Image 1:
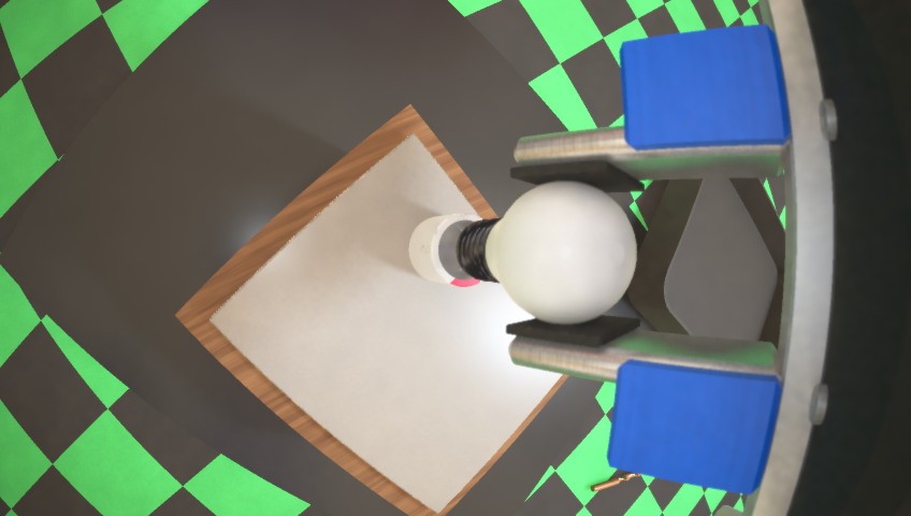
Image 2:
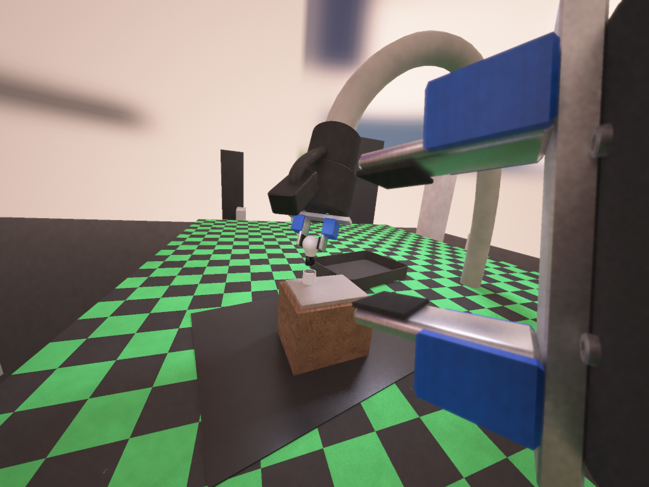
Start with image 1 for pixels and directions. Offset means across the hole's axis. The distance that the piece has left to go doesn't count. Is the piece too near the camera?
Yes
